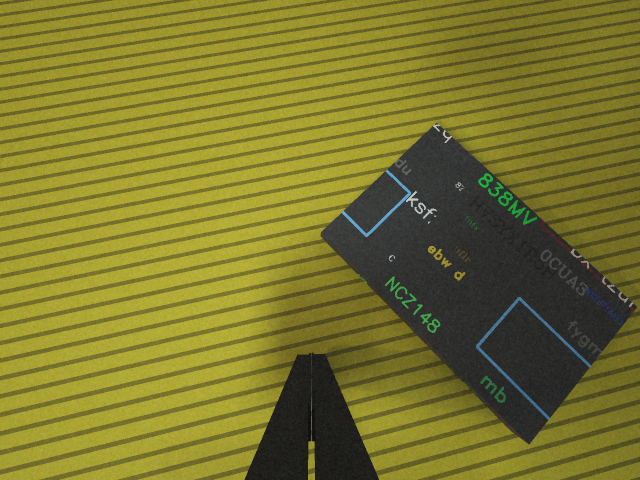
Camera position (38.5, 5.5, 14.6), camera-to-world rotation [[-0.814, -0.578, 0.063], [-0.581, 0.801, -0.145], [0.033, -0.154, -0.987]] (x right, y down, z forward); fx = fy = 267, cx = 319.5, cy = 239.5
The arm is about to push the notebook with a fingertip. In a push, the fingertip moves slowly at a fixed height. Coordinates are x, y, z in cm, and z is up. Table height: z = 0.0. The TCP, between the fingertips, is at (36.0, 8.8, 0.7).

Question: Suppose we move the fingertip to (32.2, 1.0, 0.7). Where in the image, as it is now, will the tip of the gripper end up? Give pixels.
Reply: (459, 282)

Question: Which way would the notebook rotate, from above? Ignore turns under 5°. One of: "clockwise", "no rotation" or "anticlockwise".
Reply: no rotation

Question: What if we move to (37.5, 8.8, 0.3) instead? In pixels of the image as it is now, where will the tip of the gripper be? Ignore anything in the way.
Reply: (287, 346)
